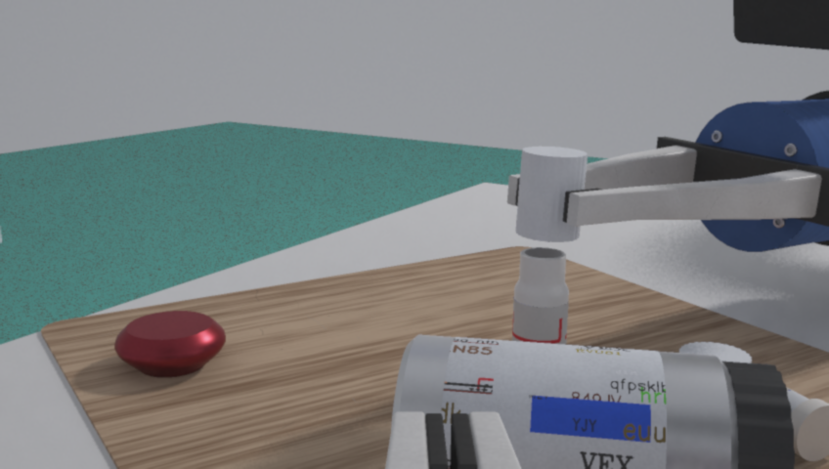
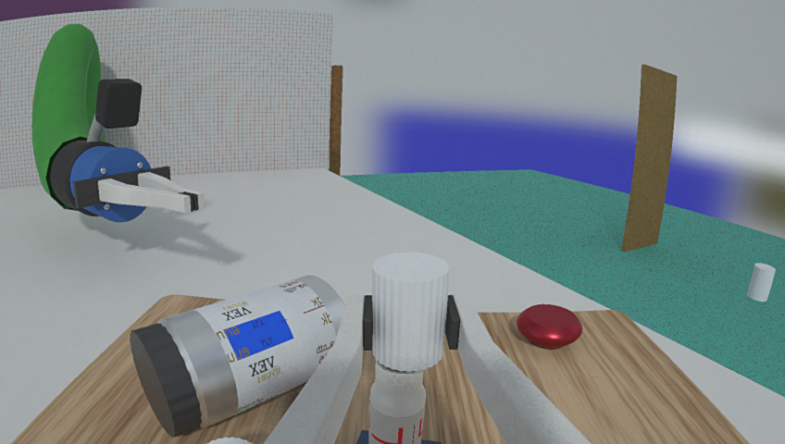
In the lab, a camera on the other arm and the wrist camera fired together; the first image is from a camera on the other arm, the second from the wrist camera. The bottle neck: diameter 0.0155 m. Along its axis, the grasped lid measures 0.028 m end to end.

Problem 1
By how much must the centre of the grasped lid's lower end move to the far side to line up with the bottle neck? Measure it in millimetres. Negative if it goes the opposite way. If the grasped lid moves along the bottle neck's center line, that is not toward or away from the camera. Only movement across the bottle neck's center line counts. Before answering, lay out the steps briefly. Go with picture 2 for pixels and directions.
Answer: Picture 2: lower end at (408, 350), bottle neck at (400, 360)
Picture 1: lower end at (547, 233), bottle neck at (543, 253)
Let g be the gap along the axis, d the offset away from picture 2's camera, and s the offset to the right in picture 2
s ≈ 2.3 mm
In picture 2 it looks 3.2 mm out along the axis: 0.83 g + 0.55 d - 0.01 s = 3.2
In picture 1 it looks 6.6 mm out along the axis: 0.96 g - 0.16 d + 0.21 s = 6.6
Solving: g = 5.9 mm, d = -3.0 mm
=> +3.0
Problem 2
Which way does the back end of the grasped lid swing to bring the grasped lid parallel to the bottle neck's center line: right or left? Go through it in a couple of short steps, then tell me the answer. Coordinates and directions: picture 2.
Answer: Lower end at (408, 350)
20 mm back along its center line: (410, 293)
If it were straight, that would be at (411, 292)
The difference has a component of 1.9 px left
At about 3.5 px/mm, that's 1.9 / 3.5 = 0.5 mm
Its back end leans asin(0.5 / 20) = 1° that way, so its lower end points right
=> Right
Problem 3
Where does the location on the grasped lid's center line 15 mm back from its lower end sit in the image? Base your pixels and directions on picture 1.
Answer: (551, 191)
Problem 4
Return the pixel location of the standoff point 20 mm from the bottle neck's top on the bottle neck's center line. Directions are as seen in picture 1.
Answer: (546, 195)
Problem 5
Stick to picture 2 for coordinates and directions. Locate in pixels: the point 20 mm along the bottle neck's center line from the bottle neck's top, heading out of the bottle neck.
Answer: (403, 305)
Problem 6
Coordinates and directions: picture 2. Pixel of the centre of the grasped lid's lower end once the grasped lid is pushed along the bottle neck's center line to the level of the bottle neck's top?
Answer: (406, 366)
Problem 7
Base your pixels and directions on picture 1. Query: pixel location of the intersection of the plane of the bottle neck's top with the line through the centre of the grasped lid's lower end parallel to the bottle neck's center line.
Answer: (546, 250)
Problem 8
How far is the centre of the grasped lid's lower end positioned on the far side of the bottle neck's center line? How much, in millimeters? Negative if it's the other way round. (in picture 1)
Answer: +3.7
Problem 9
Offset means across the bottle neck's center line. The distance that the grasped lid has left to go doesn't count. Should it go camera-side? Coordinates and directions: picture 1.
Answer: Yes.
